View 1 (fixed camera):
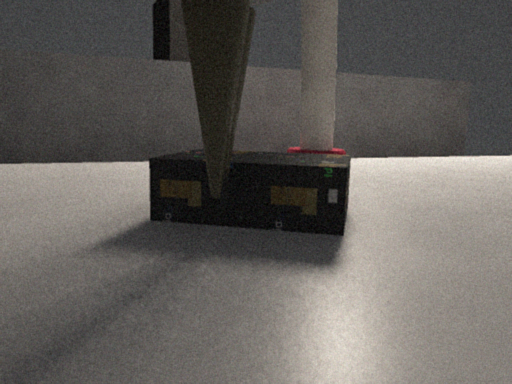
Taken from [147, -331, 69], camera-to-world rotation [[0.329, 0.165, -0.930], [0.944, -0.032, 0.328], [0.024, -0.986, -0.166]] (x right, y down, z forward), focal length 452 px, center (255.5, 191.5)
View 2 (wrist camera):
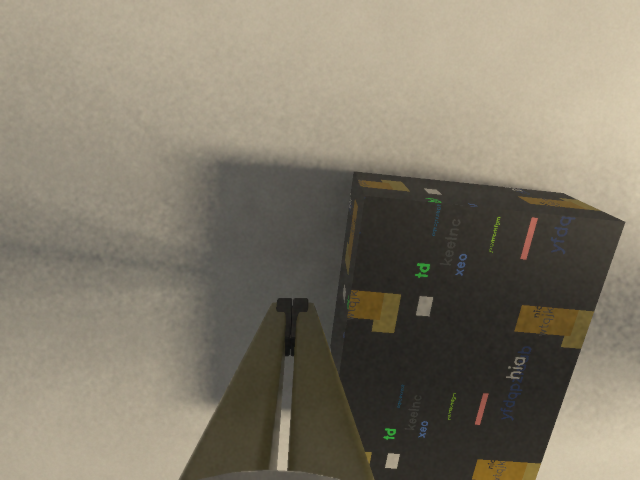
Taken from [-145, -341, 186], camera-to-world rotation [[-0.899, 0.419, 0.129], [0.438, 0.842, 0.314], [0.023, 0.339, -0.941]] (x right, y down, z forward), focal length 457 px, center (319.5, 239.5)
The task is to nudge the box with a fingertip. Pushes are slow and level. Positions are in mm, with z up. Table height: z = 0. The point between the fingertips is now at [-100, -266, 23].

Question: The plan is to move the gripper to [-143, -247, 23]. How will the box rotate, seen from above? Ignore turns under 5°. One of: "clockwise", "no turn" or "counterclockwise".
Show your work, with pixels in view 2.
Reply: The push goes from [292, 306] to [409, 300].
In view 2, it goes mostly right.
The center of mass is at [443, 336].
The push's line passes above the center of mass.
Pushing right, above the center of mass, turns it clockwise.
Answer: clockwise
